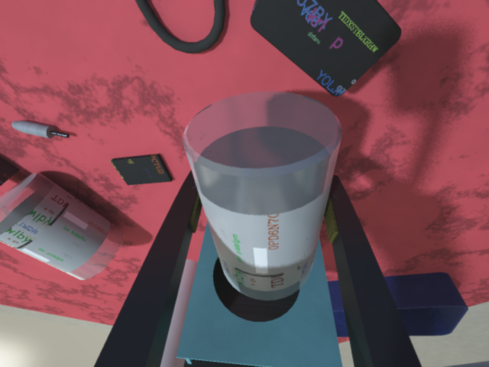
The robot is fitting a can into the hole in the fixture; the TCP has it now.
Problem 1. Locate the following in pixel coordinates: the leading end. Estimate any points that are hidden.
[266, 254]
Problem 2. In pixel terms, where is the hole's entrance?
[256, 273]
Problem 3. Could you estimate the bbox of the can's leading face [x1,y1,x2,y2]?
[224, 220, 309, 298]
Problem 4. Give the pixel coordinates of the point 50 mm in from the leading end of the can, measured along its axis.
[263, 208]
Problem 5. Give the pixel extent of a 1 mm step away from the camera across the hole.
1.1
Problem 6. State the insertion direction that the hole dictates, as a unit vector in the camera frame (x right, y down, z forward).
[-0.06, 0.71, 0.70]
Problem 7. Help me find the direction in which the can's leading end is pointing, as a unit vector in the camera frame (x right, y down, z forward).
[0.09, 0.73, 0.68]
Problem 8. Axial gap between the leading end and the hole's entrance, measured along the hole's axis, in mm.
39.0 mm
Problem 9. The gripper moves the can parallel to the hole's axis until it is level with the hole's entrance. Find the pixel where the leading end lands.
[260, 278]
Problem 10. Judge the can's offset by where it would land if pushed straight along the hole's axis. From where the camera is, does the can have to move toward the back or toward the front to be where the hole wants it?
back
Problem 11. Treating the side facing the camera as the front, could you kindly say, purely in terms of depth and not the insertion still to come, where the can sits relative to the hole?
In front of it
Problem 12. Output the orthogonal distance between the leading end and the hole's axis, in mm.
4.9 mm
